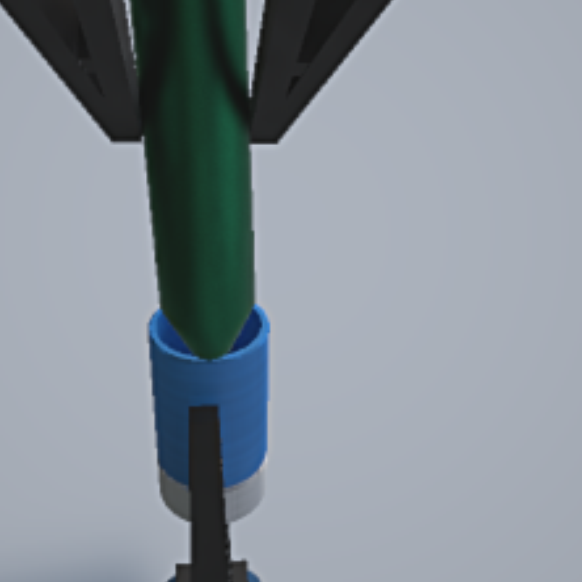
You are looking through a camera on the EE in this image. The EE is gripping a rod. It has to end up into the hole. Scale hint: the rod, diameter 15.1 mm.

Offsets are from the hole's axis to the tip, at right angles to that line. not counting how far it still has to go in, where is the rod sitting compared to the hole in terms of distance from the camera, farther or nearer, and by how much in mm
nearer, 12 mm

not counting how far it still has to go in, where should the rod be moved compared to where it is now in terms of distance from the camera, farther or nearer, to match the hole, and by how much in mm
farther, 12 mm

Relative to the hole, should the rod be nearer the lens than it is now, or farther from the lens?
Farther

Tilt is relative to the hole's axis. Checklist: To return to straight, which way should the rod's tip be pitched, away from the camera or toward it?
The tip should be pitched 2° away from the camera.

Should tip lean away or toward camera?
away

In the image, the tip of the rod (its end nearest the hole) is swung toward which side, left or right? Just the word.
right

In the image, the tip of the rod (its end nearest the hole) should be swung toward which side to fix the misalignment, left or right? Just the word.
left

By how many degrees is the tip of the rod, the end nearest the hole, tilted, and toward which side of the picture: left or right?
2° to the right
